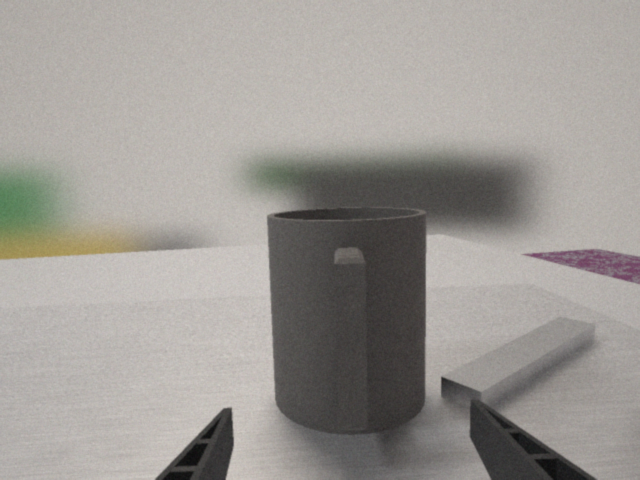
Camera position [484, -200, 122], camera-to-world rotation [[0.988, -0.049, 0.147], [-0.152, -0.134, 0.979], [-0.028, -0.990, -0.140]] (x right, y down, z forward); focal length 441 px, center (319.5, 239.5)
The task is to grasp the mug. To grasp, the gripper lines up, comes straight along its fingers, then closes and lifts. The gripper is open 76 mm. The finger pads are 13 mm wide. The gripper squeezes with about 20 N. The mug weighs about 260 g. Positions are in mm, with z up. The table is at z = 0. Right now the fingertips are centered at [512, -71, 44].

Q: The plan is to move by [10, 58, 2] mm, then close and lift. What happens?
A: It's held firmly, and lifts cleanly.

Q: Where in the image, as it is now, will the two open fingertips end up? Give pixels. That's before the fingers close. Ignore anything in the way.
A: [261, 349] and [429, 343]

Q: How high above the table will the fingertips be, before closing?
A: 46 mm
